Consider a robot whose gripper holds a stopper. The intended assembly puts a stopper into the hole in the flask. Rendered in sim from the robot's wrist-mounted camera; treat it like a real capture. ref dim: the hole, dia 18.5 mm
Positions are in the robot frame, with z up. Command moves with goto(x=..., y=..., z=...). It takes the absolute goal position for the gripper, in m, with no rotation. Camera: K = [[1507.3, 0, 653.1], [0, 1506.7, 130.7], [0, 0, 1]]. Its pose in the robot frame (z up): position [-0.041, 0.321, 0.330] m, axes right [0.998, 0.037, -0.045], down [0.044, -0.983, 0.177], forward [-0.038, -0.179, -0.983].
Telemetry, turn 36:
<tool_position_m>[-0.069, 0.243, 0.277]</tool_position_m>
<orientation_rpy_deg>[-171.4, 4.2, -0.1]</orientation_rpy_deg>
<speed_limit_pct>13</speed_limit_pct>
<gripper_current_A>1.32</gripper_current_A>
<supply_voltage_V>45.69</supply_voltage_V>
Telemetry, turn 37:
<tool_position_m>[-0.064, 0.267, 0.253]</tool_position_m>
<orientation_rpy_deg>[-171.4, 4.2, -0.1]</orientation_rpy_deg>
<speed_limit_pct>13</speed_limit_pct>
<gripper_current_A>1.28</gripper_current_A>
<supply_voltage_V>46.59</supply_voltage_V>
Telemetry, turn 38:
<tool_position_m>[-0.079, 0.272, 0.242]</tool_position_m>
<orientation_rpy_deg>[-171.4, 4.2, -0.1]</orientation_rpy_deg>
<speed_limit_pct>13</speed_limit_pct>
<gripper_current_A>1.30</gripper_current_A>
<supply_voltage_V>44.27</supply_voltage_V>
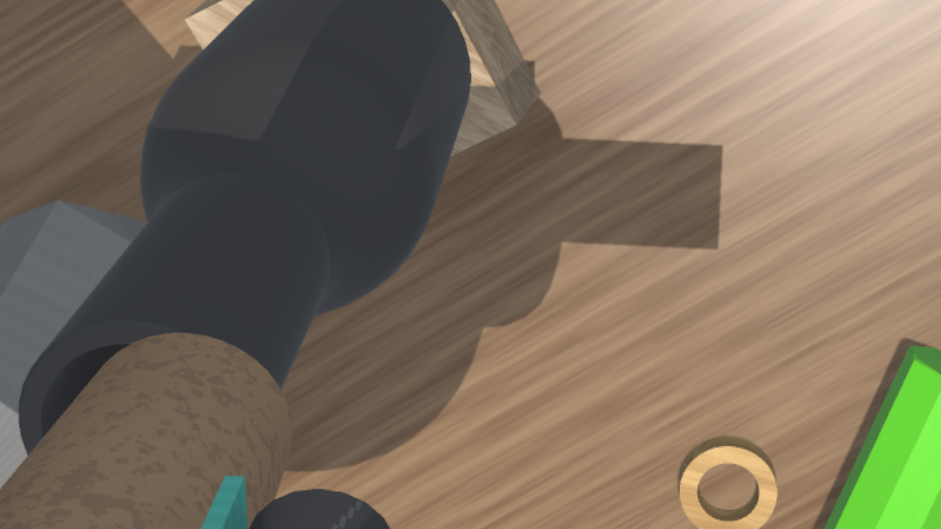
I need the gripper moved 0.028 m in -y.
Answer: goto(x=-0.079, y=0.244, z=0.242)

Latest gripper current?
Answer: 1.30 A
